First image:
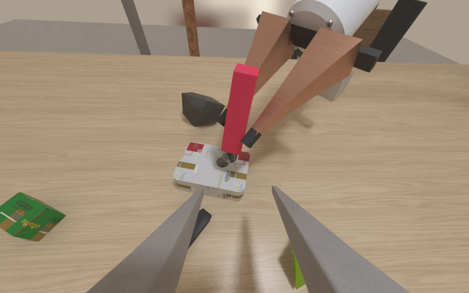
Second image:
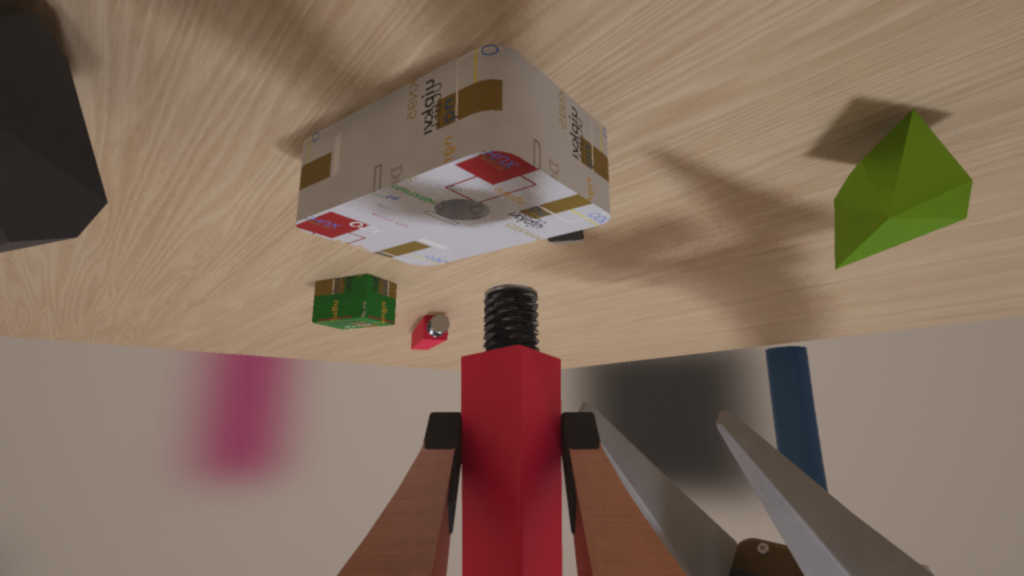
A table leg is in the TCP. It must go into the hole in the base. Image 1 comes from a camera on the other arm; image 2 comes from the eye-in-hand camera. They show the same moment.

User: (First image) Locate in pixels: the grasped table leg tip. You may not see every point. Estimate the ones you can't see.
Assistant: (230, 157)

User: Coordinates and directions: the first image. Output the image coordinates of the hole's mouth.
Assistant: (222, 162)

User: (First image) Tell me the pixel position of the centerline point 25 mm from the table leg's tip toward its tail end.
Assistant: (233, 142)

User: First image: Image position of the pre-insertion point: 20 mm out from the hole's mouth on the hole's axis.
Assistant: (222, 152)

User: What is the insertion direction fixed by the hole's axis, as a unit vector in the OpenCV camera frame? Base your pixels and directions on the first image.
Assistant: [-0.05, 0.64, 0.77]

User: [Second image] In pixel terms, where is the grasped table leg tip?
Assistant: (511, 293)

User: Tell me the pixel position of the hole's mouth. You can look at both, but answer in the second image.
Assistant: (462, 210)

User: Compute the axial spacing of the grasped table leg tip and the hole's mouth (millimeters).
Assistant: 25

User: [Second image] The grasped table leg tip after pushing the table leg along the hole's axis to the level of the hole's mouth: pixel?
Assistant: (511, 211)

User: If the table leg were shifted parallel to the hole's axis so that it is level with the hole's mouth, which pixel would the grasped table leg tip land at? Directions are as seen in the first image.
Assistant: (229, 169)

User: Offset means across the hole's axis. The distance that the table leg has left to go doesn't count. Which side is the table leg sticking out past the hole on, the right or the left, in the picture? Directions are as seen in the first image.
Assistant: right

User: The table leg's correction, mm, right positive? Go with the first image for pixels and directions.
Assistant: -9 mm

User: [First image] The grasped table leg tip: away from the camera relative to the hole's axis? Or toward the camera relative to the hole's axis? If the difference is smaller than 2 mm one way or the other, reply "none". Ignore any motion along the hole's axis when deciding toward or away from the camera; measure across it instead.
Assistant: toward

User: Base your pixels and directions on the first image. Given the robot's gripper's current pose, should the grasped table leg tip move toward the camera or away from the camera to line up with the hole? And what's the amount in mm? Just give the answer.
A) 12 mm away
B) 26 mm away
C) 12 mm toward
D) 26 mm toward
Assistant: A

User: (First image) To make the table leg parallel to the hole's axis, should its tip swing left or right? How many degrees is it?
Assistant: 6° right

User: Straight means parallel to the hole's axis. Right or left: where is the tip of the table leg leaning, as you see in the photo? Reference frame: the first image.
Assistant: left

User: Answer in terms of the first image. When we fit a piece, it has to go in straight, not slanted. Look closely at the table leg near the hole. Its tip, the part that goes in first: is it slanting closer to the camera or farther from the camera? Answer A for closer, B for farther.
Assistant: A

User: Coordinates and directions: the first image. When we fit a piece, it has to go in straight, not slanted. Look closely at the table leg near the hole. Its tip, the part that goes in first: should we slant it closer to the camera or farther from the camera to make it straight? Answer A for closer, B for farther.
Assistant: B
